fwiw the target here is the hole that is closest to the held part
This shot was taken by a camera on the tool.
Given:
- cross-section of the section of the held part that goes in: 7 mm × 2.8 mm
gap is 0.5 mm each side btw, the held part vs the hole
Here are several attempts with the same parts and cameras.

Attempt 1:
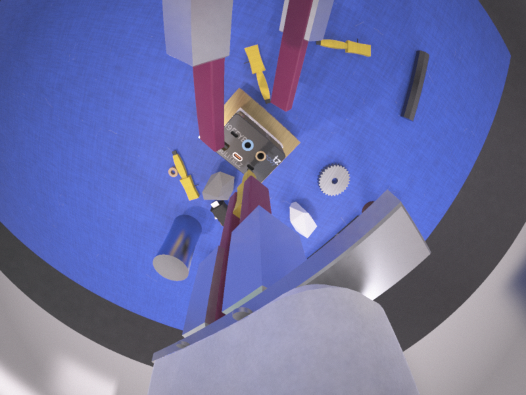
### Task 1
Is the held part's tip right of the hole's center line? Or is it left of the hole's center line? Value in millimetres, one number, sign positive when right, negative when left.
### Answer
0
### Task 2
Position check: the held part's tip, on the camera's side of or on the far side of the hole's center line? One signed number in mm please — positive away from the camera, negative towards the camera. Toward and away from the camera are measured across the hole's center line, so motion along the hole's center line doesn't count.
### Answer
0
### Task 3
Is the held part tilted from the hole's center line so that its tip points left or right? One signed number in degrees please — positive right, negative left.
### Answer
0
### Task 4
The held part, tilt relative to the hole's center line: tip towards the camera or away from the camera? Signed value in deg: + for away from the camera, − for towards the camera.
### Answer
0

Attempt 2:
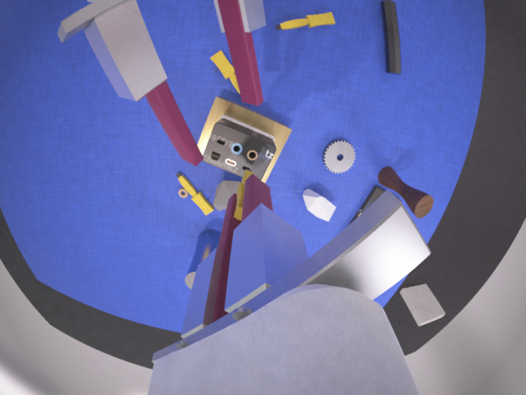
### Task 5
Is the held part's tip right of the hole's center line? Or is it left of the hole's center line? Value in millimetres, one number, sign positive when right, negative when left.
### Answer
3
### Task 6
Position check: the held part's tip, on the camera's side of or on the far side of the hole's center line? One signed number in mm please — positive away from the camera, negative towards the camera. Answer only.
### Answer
-2
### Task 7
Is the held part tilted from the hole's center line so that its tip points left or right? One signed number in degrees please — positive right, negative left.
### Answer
-1
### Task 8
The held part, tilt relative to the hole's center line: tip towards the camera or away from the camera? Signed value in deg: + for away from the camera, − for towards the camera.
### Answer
0

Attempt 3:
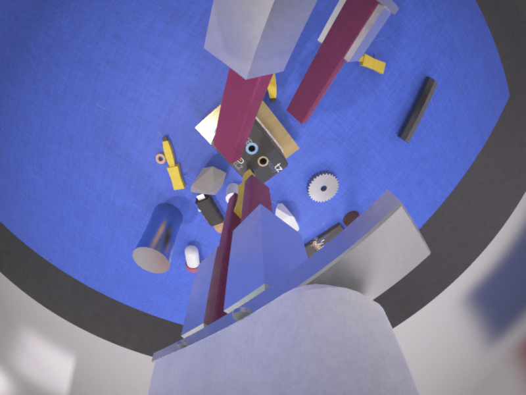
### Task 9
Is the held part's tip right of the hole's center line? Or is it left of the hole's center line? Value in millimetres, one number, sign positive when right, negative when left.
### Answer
0
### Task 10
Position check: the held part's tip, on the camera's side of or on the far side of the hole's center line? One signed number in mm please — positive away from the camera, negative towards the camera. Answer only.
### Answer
0
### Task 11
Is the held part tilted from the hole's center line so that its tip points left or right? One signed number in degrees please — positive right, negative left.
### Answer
3
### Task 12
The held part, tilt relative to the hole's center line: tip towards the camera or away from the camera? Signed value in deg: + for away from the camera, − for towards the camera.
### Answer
5

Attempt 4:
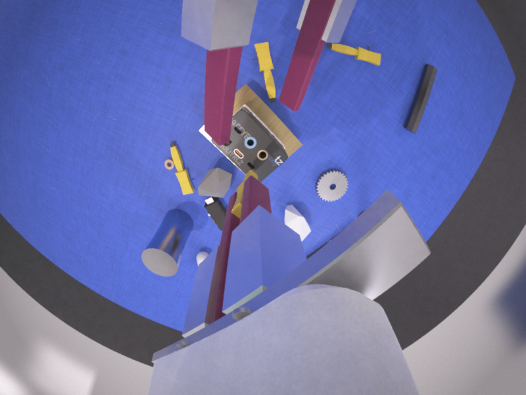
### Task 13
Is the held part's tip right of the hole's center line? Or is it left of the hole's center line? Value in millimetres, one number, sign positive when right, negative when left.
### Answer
2
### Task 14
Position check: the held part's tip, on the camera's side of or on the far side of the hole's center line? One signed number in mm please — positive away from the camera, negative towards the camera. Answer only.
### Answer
3
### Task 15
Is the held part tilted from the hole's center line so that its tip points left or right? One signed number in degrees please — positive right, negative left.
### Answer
2
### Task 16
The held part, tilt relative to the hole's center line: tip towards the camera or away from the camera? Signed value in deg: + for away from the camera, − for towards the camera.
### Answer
0

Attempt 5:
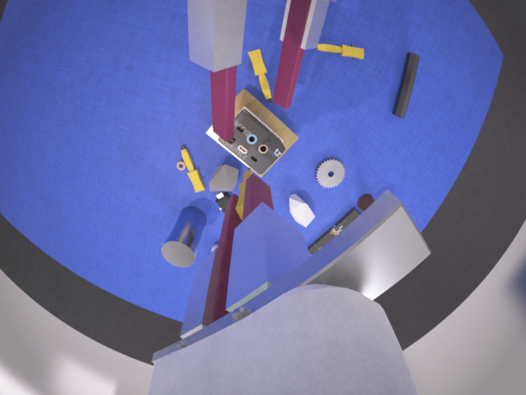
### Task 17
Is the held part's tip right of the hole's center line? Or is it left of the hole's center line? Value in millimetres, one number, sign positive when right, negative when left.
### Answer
-3
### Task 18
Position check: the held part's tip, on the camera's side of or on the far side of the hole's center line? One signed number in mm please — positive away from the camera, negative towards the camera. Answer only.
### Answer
0
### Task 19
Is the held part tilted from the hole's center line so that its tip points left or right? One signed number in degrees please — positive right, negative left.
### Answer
0
